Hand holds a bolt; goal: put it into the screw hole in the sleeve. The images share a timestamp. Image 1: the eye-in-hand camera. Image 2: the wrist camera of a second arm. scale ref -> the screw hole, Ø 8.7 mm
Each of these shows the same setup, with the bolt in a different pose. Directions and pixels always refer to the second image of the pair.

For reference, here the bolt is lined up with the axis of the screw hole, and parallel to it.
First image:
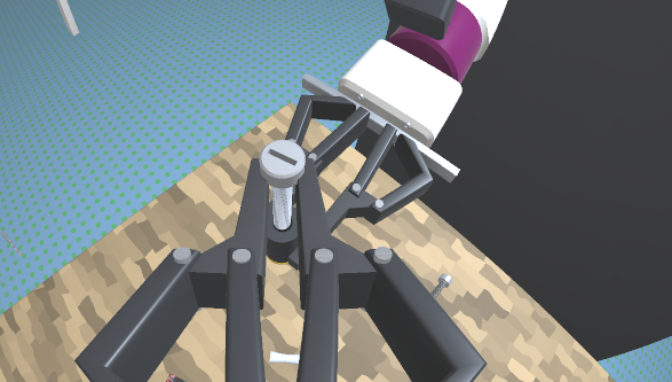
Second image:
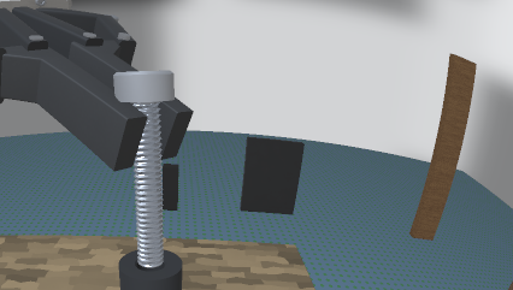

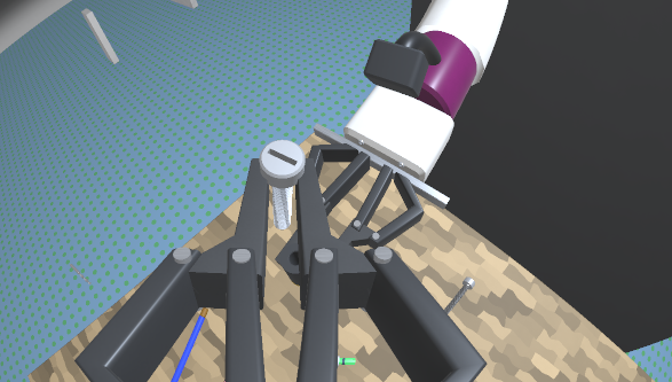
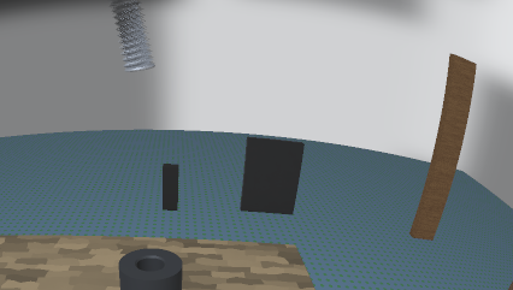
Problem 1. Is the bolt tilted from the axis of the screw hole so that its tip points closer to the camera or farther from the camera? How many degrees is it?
farther, 6 degrees
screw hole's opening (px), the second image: [150, 263]
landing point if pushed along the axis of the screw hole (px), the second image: [148, 265]
